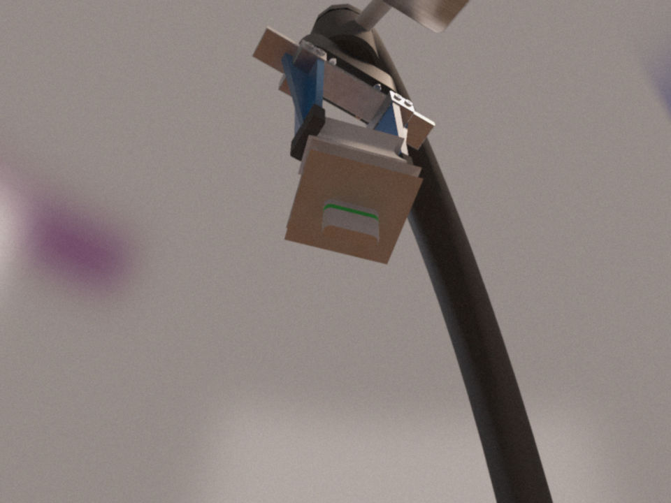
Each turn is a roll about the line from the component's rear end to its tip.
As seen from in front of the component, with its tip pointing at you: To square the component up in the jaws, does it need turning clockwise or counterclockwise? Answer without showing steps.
clockwise

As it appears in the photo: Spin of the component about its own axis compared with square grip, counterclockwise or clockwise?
counterclockwise

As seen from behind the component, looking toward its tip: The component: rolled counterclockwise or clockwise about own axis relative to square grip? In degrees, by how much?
15° clockwise

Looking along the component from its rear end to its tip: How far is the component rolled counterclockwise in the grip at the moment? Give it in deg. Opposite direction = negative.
-15
